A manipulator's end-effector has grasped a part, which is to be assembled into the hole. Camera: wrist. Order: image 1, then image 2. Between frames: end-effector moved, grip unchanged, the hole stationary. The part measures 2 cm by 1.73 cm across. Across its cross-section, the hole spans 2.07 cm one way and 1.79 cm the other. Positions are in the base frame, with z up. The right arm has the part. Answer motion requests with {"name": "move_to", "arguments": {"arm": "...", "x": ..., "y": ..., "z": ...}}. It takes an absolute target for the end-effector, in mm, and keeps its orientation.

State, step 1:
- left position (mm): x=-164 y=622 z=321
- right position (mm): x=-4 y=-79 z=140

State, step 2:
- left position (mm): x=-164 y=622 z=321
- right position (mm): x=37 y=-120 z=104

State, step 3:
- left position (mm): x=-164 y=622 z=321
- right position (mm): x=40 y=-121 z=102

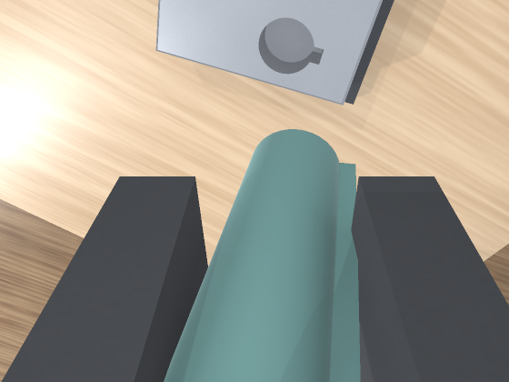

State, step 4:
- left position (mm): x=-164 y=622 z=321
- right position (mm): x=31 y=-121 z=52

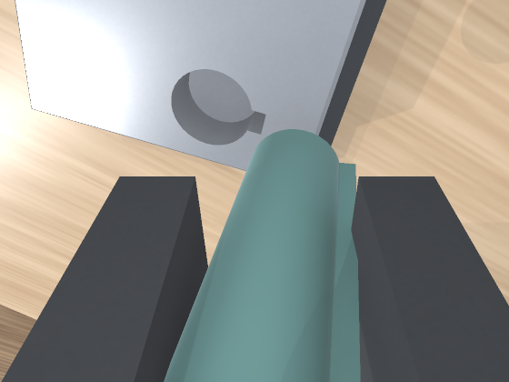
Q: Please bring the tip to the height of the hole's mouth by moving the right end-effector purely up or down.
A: {"name": "move_to", "arguments": {"arm": "right", "x": 31, "y": -121, "z": 41}}
